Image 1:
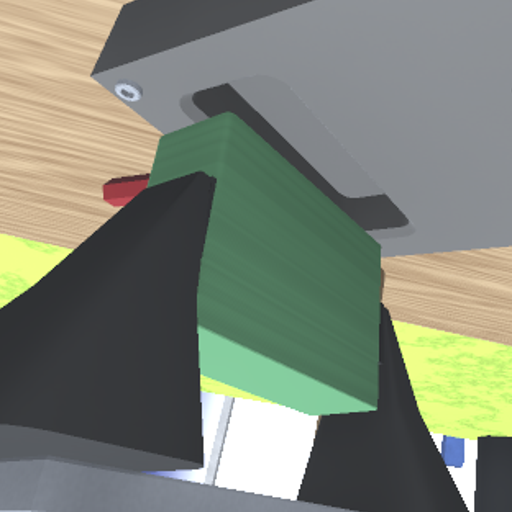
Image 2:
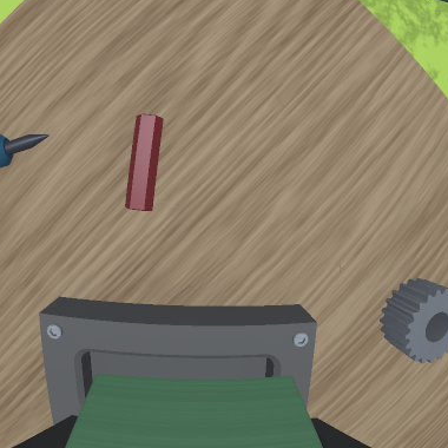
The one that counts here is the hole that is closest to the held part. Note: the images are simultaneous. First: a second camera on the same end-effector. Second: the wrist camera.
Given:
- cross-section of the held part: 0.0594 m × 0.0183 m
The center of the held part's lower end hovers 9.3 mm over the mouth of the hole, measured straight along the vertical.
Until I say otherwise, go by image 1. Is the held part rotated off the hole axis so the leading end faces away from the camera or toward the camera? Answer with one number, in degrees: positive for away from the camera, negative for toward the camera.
4
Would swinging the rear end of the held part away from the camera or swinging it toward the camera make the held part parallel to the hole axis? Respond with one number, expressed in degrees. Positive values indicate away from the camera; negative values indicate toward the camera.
4
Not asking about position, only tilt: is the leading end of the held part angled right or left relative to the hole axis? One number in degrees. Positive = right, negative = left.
-6
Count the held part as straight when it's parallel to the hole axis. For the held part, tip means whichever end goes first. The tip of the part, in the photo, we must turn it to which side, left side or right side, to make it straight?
right
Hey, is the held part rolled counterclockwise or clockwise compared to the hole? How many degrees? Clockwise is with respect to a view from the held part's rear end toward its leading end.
counterclockwise, 1°
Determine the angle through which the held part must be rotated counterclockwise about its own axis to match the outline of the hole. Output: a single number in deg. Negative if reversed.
-1
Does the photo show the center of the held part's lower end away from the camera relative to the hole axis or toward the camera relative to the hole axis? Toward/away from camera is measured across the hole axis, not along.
toward
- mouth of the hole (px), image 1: (312, 175)
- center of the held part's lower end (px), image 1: (285, 199)
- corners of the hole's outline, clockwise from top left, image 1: (181, 102), (271, 78), (413, 232), (338, 240)
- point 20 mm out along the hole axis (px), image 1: (295, 253)
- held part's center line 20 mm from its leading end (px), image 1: (275, 282)
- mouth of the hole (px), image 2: (176, 389)
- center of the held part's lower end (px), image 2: (194, 401)
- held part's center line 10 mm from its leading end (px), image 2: (194, 422)
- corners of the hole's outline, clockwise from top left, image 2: (78, 352), (276, 358), (270, 414), (84, 408)
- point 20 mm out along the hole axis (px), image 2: (174, 424)
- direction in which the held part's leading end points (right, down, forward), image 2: [-0.05, -0.05, 1.00]
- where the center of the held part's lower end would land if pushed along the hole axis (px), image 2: (193, 386)
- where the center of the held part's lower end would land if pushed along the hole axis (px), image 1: (293, 164)
